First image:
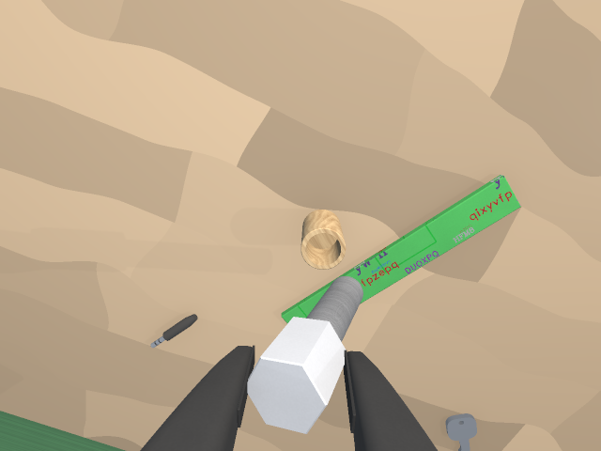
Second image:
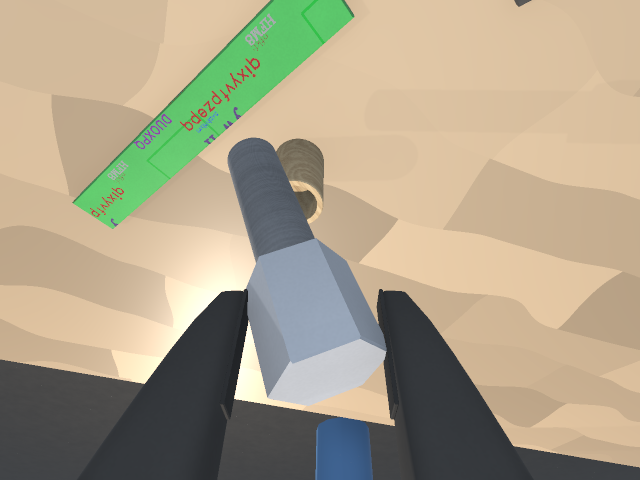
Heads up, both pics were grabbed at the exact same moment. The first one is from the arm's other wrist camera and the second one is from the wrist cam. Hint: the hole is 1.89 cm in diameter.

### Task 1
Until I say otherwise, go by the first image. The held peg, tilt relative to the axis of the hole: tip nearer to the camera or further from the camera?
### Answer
Further

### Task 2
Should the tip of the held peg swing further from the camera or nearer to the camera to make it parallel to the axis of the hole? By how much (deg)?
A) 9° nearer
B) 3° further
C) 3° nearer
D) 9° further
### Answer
A

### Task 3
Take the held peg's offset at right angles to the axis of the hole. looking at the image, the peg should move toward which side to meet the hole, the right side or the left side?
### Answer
the left side

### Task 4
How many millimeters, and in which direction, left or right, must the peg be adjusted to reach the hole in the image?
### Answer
9.4 mm, left

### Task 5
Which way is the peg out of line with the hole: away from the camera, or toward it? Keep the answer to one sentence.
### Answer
It is out of line away from the camera.
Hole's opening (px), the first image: (323, 249)
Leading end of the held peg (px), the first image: (346, 291)
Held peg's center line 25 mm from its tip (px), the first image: (334, 311)
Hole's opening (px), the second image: (294, 204)
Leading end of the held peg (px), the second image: (252, 159)
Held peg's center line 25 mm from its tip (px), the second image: (267, 201)
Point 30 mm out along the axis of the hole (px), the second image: (289, 254)
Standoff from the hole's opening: 3.2 mm
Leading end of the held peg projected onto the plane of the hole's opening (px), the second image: (253, 155)
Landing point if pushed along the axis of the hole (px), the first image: (346, 288)
